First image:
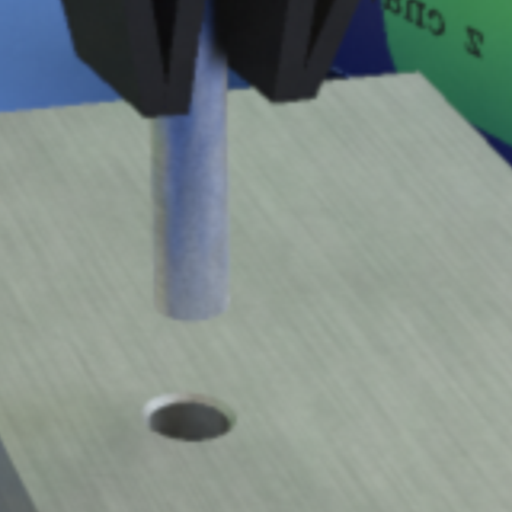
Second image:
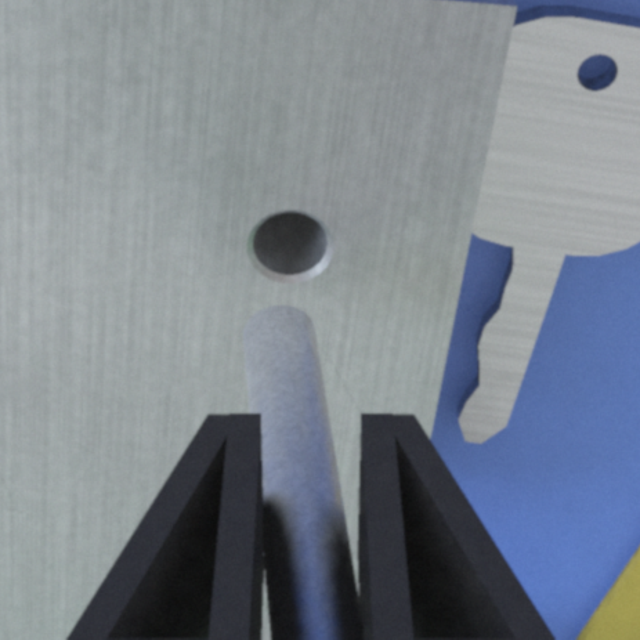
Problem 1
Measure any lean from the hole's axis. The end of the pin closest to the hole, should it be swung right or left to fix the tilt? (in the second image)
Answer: It should be swung right.
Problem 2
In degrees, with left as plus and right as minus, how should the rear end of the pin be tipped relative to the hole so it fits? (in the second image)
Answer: +3°
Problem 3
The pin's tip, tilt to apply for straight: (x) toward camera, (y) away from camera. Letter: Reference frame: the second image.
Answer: y
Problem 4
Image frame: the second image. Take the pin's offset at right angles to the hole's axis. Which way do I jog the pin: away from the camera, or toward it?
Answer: toward
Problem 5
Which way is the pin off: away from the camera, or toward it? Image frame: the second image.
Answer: away
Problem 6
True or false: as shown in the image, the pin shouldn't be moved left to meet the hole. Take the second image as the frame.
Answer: True
